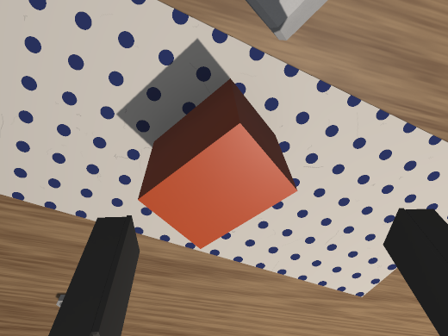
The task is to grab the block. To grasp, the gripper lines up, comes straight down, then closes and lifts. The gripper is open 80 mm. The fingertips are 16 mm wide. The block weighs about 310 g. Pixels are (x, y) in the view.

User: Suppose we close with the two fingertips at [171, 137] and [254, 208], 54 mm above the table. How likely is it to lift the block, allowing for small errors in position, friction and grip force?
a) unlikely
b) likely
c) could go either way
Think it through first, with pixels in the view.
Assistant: Way in: clear.
The fingers overlap it by 21 mm from their tips.
Width at the pads: 59 mm
Once gripped, the pads press on it about 5° from head-on.
Weight: about 310 g
Center of mass: [215, 162], 1 mm horizontally from the middle of where it's gripped
The pads can hold that.
Answer: b
